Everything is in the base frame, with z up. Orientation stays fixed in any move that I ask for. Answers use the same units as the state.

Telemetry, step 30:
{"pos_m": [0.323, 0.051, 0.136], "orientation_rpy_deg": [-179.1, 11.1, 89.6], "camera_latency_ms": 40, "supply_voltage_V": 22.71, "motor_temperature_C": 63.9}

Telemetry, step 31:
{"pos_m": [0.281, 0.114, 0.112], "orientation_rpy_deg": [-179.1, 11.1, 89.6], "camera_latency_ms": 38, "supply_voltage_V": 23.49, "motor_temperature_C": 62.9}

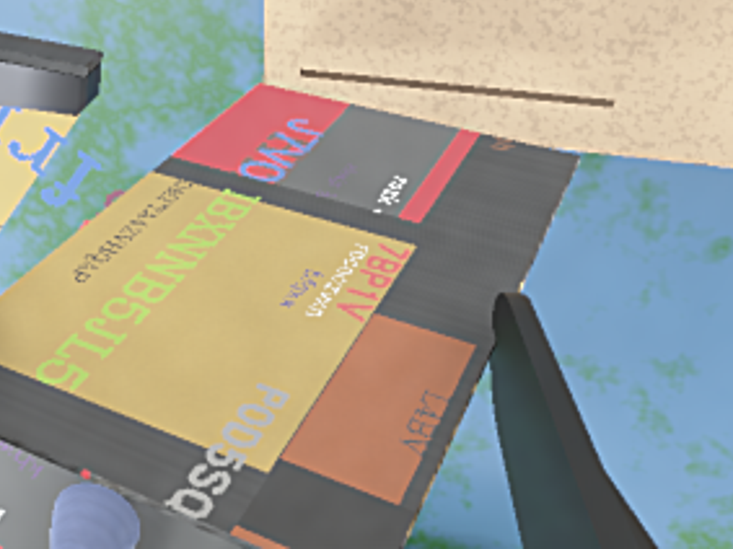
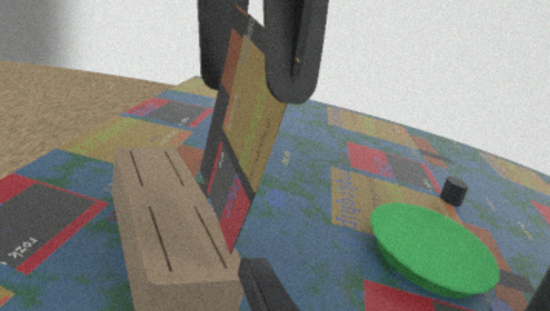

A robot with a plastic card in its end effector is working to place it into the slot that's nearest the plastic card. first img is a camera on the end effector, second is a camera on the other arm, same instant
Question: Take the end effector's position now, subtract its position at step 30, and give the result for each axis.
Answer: [-0.042, 0.063, -0.024]
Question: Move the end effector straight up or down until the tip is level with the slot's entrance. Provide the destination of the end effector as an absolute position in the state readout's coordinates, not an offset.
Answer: [0.281, 0.114, 0.093]
